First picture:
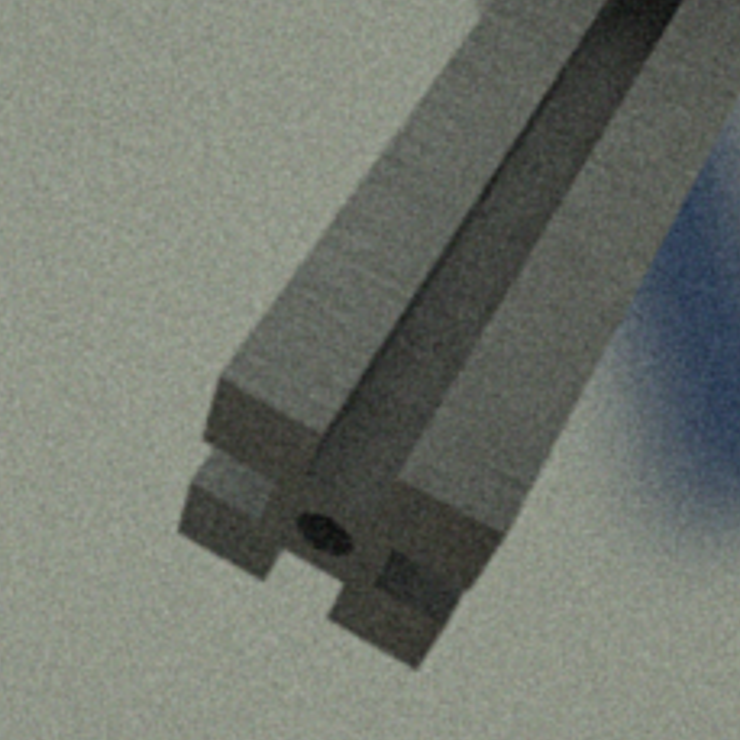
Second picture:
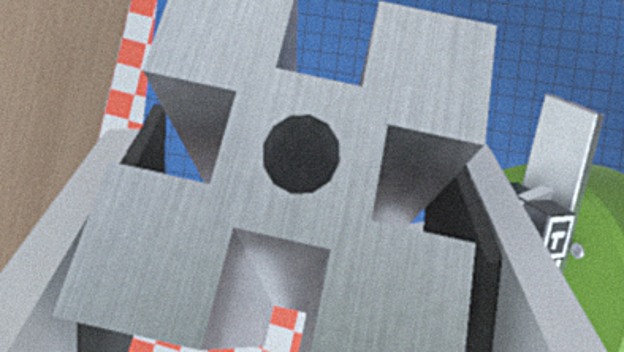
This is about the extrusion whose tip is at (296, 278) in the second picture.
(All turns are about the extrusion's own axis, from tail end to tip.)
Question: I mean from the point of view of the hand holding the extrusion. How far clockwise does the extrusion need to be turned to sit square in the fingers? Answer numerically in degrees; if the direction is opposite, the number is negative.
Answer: -10.2
